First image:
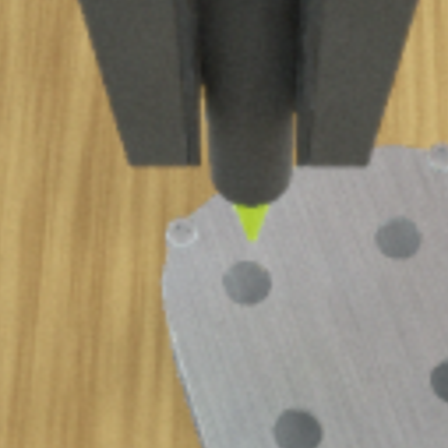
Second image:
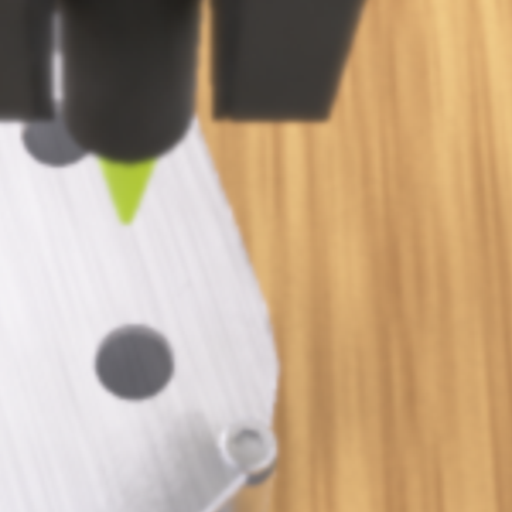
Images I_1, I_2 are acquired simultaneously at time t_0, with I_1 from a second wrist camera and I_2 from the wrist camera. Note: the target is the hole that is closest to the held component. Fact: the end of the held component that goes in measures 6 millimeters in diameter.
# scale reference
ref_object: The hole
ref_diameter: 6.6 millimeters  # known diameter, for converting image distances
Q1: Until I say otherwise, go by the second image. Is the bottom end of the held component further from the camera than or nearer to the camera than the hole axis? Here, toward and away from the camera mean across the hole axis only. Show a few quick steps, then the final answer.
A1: The second image: bottom at (126, 217), hole at (134, 362)
The first image: bottom at (252, 236), hole at (247, 282)
Let g be the gap along the axis, d the offset away from the second image's camera, and s the offset to the right in the second image
s ≈ -0.7 mm
In the second image it looks 10.3 mm out along the axis: 0.36 g + 0.93 d + 0.01 s = 10.3
In the first image it looks 5.5 mm out along the axis: 0.37 g - 0.93 d + 0.02 s = 5.5
Solving: g = 21.7 mm, d = 2.7 mm
Answer: further
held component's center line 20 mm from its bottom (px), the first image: (250, 159)
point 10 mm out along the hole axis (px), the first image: (246, 253)
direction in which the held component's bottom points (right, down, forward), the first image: [0.01, 0.51, 0.86]
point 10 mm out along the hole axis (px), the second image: (135, 315)
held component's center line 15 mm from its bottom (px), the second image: (128, 121)
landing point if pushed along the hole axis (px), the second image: (126, 329)
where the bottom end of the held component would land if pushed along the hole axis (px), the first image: (252, 302)
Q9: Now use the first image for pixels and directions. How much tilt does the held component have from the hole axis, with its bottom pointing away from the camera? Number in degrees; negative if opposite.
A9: 0
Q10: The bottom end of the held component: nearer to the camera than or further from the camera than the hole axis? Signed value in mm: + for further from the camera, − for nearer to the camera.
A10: -2.8
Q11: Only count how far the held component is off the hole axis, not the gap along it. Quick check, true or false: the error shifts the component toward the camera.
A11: True
